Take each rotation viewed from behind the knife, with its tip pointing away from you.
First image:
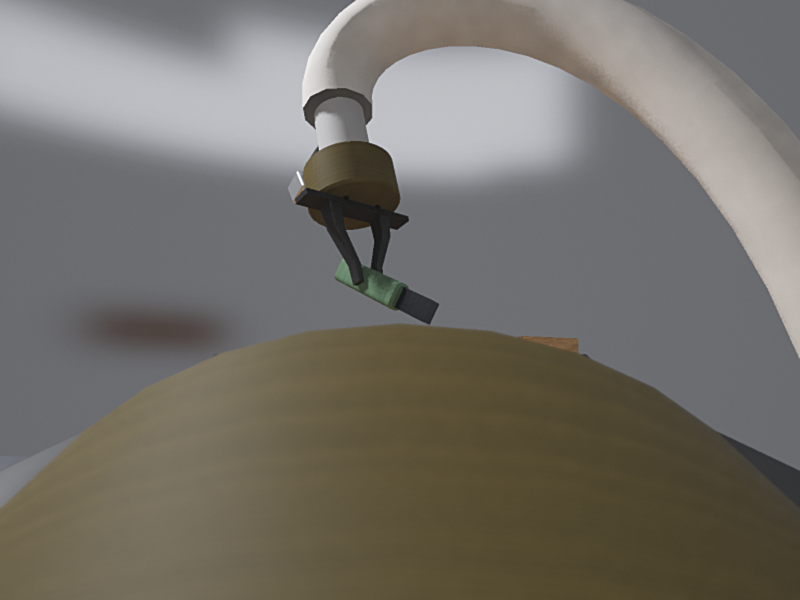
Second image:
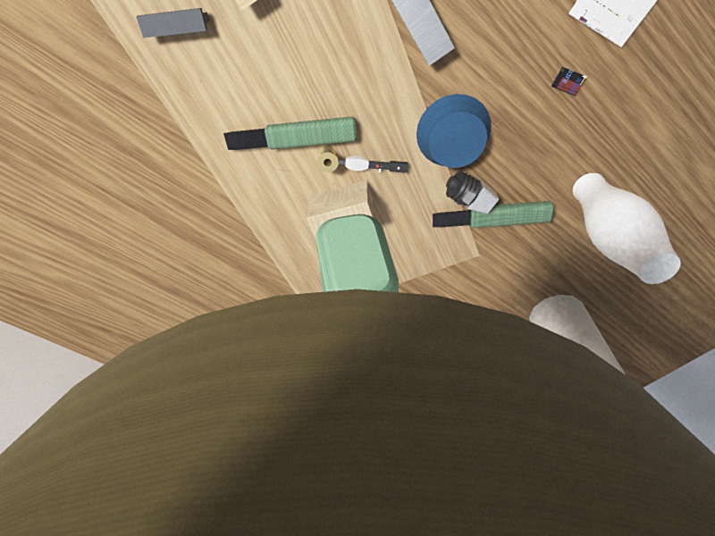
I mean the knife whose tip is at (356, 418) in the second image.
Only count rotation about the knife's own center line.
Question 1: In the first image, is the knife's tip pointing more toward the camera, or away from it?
Toward

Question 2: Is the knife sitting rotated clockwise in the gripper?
No
